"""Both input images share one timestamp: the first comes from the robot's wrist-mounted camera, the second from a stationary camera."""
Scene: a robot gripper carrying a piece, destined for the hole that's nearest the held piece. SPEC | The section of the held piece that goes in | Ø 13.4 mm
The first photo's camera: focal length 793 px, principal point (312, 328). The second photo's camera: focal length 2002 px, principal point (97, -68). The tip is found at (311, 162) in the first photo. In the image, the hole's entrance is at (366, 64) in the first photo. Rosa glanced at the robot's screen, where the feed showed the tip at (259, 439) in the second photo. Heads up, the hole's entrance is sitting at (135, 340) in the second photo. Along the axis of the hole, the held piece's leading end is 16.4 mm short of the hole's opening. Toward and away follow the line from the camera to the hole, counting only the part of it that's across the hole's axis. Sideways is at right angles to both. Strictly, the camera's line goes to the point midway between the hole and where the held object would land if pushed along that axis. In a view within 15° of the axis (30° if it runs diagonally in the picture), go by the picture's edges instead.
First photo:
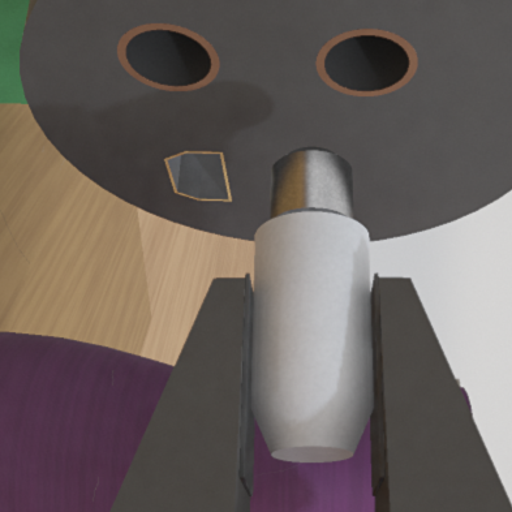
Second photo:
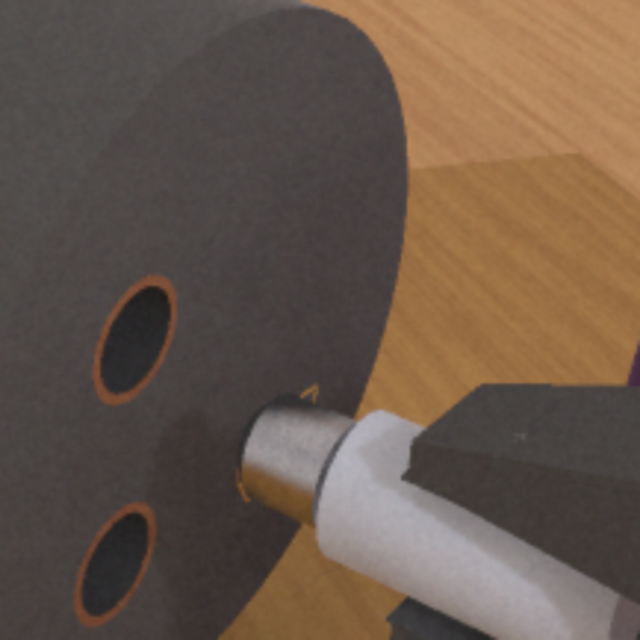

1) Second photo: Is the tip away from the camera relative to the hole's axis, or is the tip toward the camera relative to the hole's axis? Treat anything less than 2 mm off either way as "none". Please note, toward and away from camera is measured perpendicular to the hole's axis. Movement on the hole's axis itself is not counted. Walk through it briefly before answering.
The second photo: tip at (259, 439), hole at (135, 340)
The first photo: tip at (311, 162), hole at (366, 64)
Let g be the gap along the axis, d the offset away from the second photo's camera, and s the offset downward in the second photo
s ≈ 4.3 mm
In the second photo it looks 18.5 mm out along the axis: 0.87 g + 0.49 d = 18.5
In the first photo it looks -8.8 mm across the axis (right is positive): -0.64 d - 0.77 s = -8.8
Solving: g = 16.4 mm, d = 8.6 mm
=> Away
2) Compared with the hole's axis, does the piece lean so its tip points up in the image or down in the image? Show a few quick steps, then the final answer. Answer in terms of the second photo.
Tip at (259, 439)
30 mm back along its center line: (480, 539)
If it were straight, that would be at (478, 547)
The difference has a component of 8.5 px up in the image
At about 9.04 px/mm, that's 8.5 / 9.04 = 0.9 mm
Its back end leans asin(0.9 / 30) = 2° that way, so its tip points down in the image
=> Down
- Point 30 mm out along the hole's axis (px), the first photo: (364, 225)
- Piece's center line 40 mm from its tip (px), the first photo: (312, 398)
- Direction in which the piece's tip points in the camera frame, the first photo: [0.00, -0.94, 0.35]
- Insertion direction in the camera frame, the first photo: [0.03, -0.94, 0.35]
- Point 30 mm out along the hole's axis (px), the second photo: (342, 439)
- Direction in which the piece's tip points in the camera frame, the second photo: [-0.78, -0.23, 0.58]
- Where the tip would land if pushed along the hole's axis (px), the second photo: (151, 386)
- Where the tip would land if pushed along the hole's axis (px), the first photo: (314, 80)
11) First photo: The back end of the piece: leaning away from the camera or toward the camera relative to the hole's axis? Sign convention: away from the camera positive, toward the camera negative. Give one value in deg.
0
